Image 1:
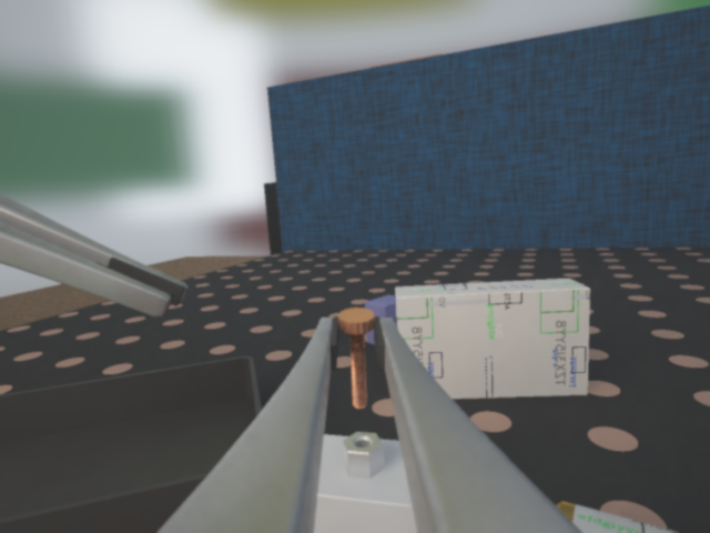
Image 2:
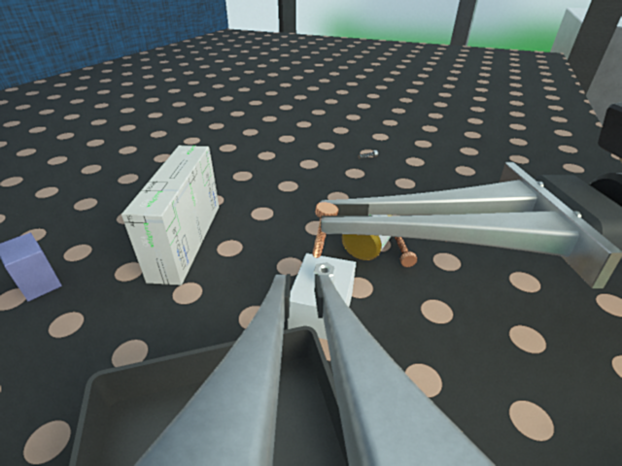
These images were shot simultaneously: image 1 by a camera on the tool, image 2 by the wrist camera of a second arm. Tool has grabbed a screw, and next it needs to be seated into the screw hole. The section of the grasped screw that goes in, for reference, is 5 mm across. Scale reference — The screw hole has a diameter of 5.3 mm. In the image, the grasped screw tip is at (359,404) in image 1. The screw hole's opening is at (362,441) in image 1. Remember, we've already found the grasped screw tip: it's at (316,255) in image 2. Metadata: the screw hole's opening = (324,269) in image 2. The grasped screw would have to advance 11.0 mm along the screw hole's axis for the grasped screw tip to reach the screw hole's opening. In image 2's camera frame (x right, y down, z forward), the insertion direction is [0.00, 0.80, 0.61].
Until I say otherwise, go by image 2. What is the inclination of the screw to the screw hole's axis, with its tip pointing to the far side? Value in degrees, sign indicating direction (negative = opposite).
-2
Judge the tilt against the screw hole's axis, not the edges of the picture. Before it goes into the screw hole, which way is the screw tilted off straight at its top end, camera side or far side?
Far side
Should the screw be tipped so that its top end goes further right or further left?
left
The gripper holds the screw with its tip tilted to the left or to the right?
The tip is tilted to the left.
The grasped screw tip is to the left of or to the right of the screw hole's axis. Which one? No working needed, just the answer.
left
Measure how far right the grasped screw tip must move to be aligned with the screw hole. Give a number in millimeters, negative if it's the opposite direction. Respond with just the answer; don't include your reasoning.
+5
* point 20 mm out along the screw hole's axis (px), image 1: (358,386)
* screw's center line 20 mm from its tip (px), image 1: (357,353)
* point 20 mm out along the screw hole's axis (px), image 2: (325,244)
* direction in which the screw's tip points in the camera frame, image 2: [-0.15, 0.80, 0.58]
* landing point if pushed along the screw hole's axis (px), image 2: (316,269)
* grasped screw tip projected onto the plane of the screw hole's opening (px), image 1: (361,433)
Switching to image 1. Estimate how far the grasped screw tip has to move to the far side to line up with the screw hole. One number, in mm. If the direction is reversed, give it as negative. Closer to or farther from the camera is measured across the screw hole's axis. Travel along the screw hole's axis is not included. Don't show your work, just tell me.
-5
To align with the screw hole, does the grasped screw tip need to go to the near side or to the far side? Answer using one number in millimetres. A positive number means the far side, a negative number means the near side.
-5
